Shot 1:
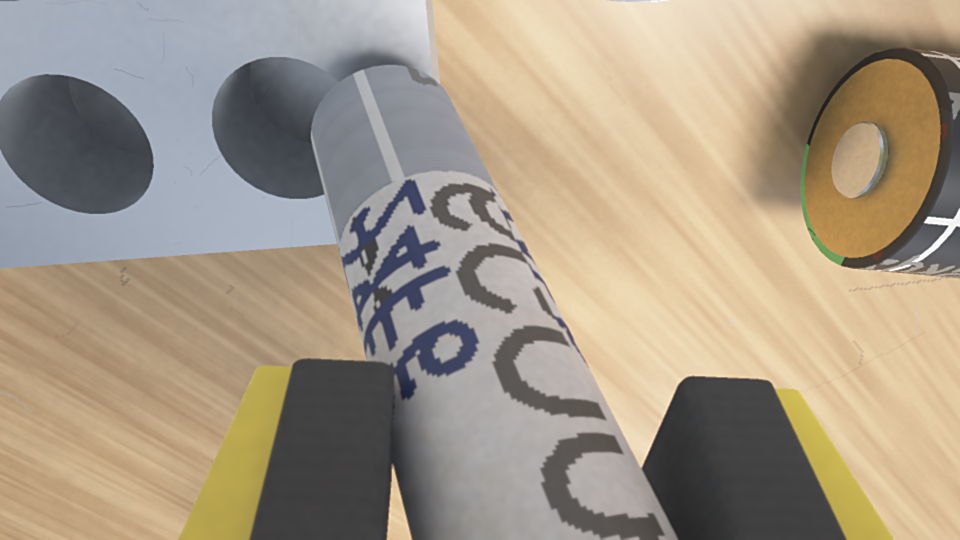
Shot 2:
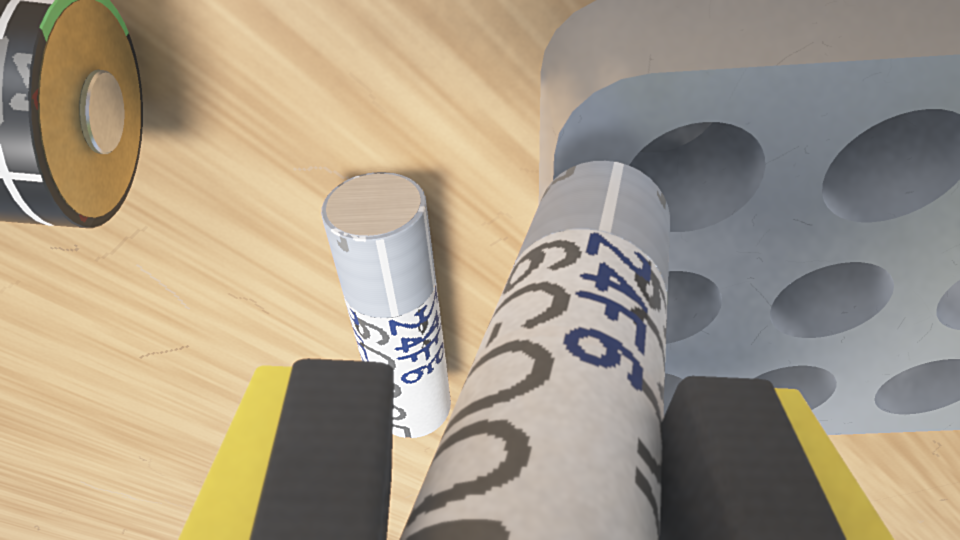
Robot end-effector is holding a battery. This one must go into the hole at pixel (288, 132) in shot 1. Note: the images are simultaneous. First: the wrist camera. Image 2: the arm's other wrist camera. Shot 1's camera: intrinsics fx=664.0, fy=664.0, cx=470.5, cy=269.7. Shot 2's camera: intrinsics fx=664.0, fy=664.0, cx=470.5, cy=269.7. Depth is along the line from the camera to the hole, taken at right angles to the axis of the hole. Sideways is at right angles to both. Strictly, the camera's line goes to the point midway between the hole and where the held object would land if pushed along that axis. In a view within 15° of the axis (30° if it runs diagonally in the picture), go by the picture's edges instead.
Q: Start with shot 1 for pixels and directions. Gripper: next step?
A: Swing the battery's tail end 21° left and 6° towards the camera, pivoting on its tip. Shift the battery 11.1 mm left and 8.0 mm away from the camera. Then slide it straight in.
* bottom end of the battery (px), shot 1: (384,129)
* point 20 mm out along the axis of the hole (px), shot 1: (252,200)
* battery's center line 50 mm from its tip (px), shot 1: (523,496)
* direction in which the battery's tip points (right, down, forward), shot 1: [-0.30, -0.71, 0.64]
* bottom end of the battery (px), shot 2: (602,220)
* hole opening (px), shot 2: (692,181)
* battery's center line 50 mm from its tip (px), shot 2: (539,502)
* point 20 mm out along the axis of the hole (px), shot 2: (731,283)
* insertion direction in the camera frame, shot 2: [-0.01, -0.72, 0.69]
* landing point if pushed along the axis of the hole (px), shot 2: (596,194)
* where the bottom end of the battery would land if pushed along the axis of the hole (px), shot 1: (387,113)
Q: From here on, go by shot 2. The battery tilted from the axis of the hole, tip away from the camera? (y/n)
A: yes
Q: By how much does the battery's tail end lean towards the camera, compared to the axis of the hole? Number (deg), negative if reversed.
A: 20
